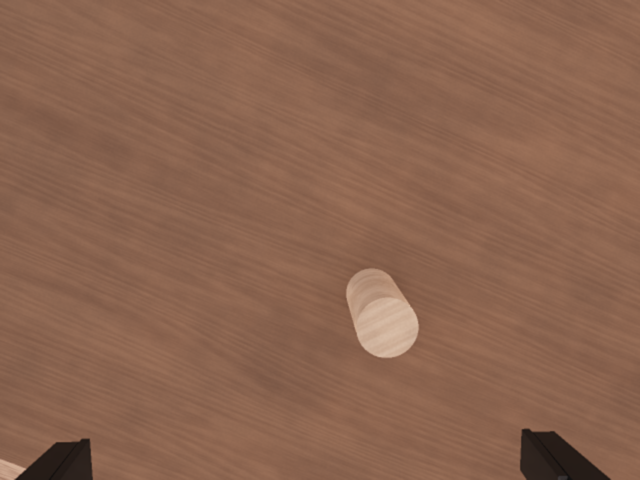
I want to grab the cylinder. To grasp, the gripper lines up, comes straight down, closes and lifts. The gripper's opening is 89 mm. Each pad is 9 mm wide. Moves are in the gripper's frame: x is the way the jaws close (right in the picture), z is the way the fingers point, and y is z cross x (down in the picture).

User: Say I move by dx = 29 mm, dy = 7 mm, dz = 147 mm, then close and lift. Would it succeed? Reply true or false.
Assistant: true

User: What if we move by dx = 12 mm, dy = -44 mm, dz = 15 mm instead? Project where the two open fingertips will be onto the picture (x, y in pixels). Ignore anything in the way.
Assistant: [156, 237] and [557, 231]

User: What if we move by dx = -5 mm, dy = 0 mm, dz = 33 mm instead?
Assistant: [117, 394] and [457, 387]
